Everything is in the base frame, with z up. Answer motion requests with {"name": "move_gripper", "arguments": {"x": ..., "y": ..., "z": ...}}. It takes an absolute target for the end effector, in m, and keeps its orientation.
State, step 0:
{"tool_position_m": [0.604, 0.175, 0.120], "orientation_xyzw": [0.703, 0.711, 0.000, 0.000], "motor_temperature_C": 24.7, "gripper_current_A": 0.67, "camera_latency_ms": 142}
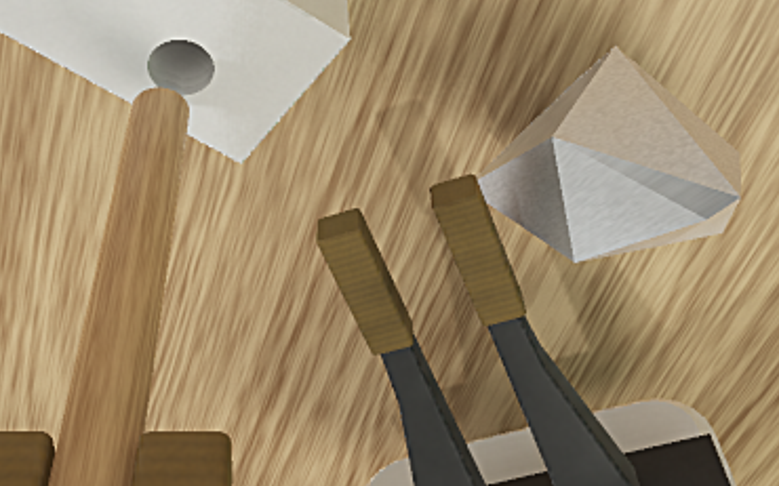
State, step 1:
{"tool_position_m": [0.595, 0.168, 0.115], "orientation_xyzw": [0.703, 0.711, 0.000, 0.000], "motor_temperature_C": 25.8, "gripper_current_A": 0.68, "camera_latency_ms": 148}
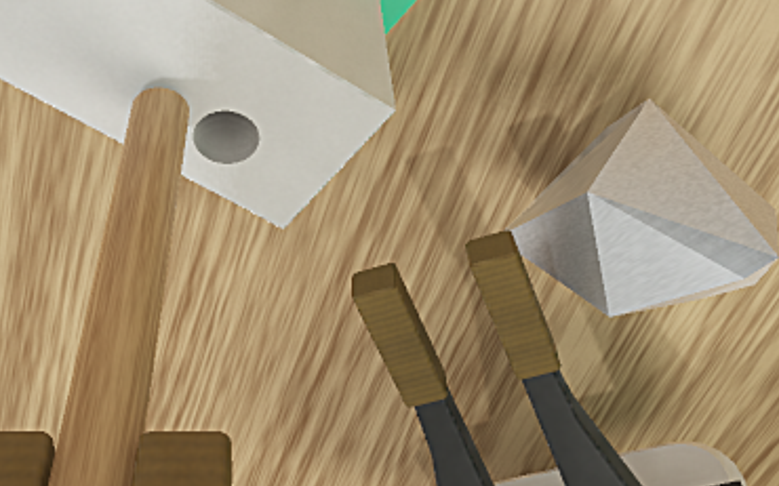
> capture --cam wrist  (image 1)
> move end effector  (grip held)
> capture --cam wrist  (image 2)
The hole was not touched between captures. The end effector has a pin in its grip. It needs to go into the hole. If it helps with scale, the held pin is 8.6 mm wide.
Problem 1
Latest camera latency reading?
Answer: 148 ms
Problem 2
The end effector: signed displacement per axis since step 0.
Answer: [-0.009, -0.007, -0.005]
